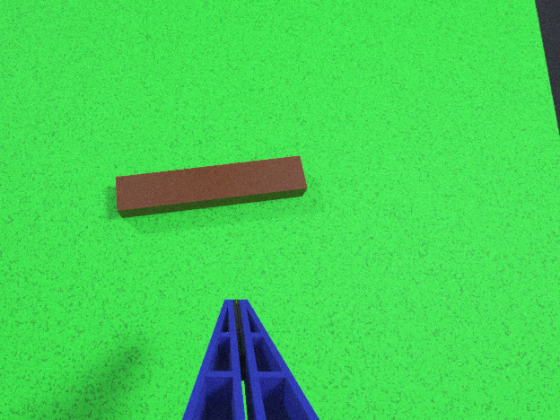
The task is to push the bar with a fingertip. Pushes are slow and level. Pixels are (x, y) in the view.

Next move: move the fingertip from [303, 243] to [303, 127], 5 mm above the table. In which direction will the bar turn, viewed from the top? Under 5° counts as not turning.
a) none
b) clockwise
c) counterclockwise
c
